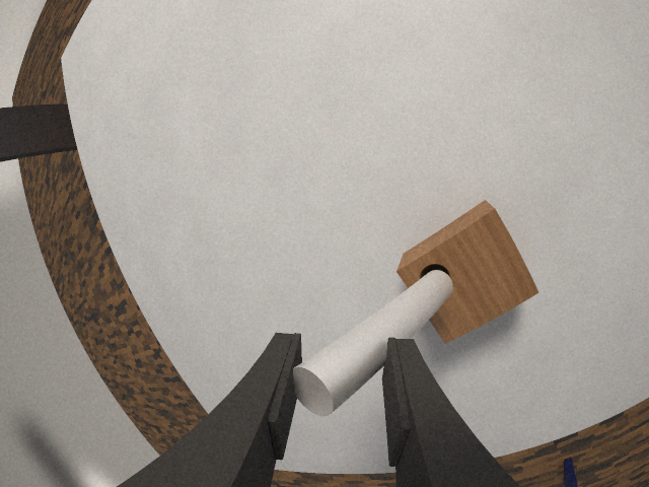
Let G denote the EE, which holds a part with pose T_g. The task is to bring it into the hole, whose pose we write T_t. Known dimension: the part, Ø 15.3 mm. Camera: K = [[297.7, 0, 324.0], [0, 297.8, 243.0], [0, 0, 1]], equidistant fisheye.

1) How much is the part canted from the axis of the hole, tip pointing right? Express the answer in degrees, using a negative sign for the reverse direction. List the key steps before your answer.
Tip at (437, 285)
50 mm back along its center line: (385, 333)
If it were straight, that would be at (434, 347)
The difference has a component of 50.7 px left
At about 2.99 px/mm, that's 50.7 / 2.99 = 17.0 mm
Its back end leans asin(17.0 / 50) = 20° that way, so its tip points right
Answer: 20

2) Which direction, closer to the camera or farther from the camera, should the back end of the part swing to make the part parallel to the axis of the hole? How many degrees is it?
3° farther

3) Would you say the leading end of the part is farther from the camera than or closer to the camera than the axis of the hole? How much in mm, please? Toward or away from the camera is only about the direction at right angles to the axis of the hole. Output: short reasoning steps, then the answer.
Tip at (437, 285), hole at (435, 279)
Gap along the axis ≈ 20.6 mm
Pushed straight in, it lands at (438, 270)
Its miss has a component of 9.2 px closer to the camera
Scale that way ≈ 1.73 px/mm
Offset = 9.2 / 1.73 = 5.3 mm
Answer: 5.3 mm closer

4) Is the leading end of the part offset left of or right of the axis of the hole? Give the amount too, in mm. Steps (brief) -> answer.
Tip at (437, 285), hole at (435, 279)
Gap along the axis ≈ 20.6 mm
Pushed straight in, it lands at (438, 270)
Its miss has a component of 2.9 px right
Scale that way ≈ 1.82 px/mm
Offset = 2.9 / 1.82 = 1.6 mm
Answer: 1.6 mm right

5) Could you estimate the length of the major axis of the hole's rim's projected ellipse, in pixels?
30

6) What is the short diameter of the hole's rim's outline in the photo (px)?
28

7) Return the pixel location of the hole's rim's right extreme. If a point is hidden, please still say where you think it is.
(450, 279)

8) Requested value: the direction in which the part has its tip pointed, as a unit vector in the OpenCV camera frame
[0.66, -0.21, 0.72]

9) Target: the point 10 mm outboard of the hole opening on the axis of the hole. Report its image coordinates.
(434, 286)
